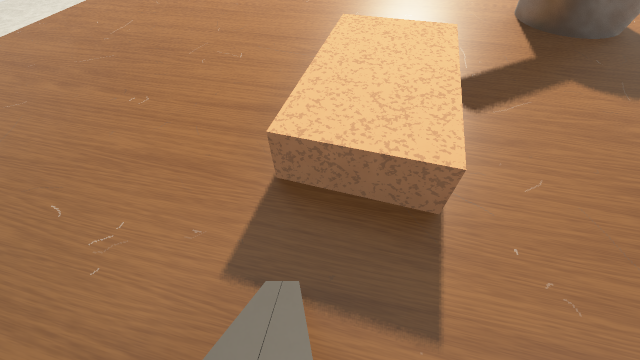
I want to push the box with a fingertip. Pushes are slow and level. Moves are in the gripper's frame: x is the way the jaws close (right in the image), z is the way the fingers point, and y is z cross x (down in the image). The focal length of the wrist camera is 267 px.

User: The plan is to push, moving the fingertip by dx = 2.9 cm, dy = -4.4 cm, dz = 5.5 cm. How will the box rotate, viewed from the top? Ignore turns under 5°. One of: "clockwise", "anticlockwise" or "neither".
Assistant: neither

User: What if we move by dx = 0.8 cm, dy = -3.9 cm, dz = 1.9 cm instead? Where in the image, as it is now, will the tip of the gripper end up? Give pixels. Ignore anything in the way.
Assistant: (305, 185)
